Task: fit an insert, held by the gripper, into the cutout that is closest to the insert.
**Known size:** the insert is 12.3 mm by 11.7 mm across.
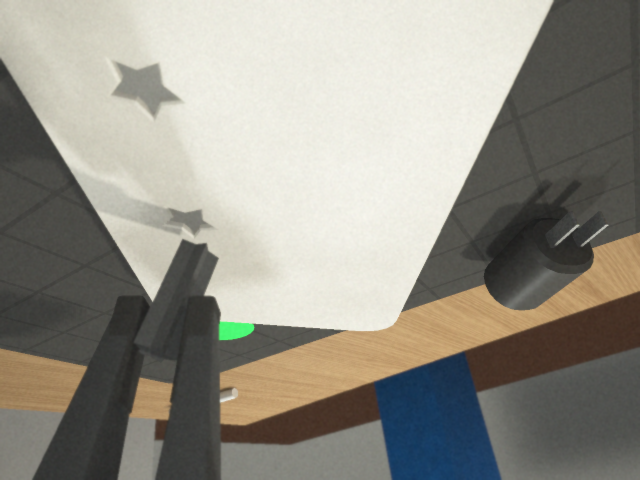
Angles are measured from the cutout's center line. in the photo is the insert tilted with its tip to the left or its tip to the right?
right
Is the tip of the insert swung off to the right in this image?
Yes.
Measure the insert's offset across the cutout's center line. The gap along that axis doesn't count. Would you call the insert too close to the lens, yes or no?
No
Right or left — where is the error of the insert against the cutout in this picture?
Right
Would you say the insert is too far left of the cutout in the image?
No
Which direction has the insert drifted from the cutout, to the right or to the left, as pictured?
It has drifted to the right.
